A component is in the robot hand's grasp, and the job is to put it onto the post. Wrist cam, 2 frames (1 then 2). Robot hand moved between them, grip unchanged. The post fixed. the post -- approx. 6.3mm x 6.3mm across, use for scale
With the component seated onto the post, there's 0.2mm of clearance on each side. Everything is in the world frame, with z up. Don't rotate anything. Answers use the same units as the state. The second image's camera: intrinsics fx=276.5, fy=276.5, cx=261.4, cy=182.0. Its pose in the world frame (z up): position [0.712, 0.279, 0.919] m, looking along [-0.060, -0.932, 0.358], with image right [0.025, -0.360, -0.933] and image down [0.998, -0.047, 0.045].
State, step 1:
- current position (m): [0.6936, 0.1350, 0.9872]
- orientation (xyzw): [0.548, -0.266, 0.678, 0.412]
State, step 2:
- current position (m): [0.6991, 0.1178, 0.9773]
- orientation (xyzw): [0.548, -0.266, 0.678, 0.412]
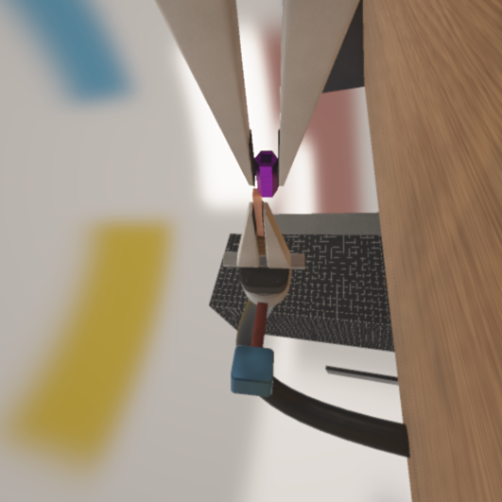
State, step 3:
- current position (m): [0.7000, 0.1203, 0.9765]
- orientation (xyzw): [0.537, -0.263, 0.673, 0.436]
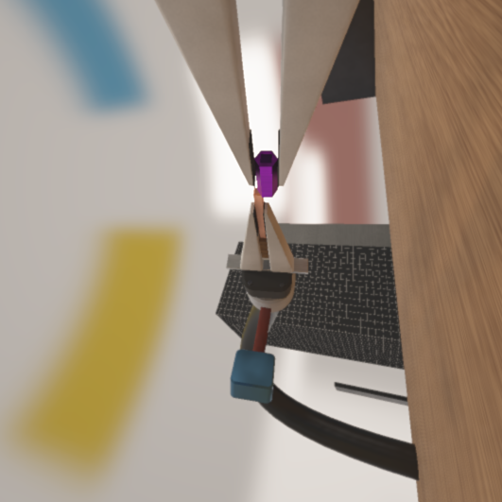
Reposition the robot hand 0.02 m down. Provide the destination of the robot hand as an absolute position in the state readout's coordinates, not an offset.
[0.7000, 0.1203, 0.9565]

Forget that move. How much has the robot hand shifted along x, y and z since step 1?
[0.0064, -0.0147, -0.0107]
